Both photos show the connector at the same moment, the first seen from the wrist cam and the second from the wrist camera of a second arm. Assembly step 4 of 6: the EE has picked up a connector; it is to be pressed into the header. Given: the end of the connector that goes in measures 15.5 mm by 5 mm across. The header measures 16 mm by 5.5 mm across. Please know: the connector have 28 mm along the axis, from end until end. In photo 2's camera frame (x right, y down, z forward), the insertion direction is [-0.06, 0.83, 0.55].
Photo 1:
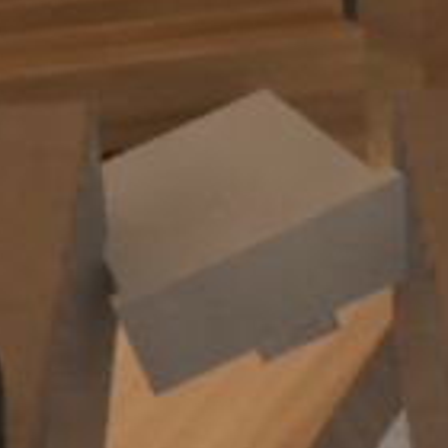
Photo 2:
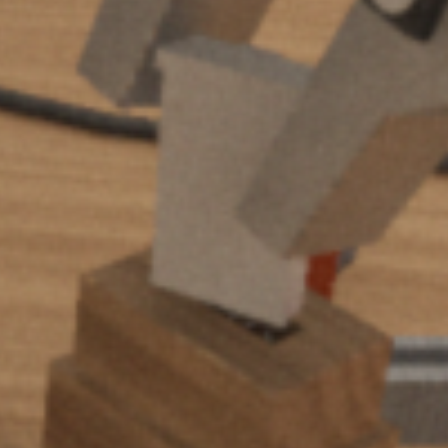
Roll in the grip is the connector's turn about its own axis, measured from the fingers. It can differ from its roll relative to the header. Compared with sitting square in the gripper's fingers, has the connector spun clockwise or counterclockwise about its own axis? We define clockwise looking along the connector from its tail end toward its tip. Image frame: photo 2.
Counterclockwise

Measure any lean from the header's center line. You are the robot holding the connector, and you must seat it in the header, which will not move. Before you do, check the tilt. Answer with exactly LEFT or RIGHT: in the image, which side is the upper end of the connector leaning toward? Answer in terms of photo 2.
LEFT

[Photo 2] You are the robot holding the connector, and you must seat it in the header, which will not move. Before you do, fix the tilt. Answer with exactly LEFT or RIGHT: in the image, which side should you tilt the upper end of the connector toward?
RIGHT

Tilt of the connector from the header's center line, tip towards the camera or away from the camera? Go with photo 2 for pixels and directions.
Away

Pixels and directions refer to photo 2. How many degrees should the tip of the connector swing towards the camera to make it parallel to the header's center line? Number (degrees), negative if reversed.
3

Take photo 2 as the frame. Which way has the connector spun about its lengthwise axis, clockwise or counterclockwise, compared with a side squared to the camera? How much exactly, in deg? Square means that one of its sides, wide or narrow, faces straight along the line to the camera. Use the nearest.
Clockwise, 23°

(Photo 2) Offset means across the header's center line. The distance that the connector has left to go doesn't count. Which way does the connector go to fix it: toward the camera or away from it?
Away from the camera, 1 mm.

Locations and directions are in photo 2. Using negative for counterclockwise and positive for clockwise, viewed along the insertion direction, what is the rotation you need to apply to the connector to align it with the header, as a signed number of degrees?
+18°

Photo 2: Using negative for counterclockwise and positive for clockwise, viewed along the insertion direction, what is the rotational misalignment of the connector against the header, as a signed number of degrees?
-18°
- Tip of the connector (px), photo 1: (178, 164)
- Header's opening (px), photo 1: (175, 180)
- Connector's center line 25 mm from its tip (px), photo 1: (265, 270)
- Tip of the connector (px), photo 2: (225, 295)
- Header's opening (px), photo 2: (235, 303)
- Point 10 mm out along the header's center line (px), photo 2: (245, 222)
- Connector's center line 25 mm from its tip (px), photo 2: (244, 85)
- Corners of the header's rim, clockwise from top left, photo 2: (165, 279), (200, 265), (307, 328), (272, 345)
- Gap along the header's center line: 2 mm
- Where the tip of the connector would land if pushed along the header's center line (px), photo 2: (224, 308)
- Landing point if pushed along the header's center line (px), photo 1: (173, 157)
